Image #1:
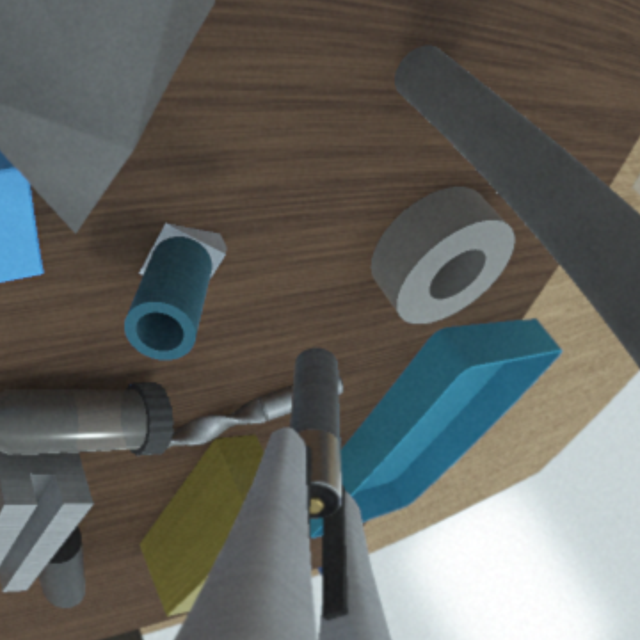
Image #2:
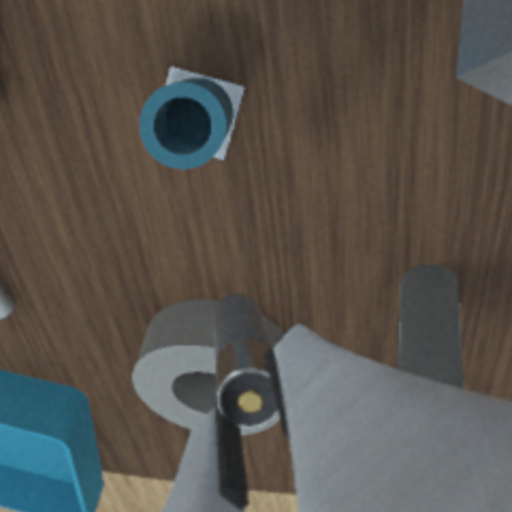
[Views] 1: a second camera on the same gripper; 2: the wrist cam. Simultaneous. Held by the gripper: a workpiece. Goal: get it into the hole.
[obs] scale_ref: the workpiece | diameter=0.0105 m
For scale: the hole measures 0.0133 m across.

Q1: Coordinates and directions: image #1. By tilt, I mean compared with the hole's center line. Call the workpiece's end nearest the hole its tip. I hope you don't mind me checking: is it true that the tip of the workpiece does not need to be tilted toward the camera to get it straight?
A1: No
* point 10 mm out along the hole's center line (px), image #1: (152, 356)
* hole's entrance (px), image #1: (159, 332)
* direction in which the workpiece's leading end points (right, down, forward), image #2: [0.00, -0.16, 0.99]
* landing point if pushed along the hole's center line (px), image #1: (315, 327)
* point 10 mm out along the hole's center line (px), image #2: (176, 130)
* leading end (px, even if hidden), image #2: (236, 316)
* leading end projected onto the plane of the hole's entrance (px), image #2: (239, 294)

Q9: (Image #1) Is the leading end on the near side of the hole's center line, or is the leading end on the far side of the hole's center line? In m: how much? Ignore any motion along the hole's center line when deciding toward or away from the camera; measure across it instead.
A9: near side, 0.0095 m

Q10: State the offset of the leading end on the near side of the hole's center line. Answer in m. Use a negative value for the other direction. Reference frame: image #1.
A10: 0.0095
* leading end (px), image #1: (316, 364)
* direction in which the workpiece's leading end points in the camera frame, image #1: [0.00, -0.46, 0.89]
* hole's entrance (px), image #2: (182, 126)
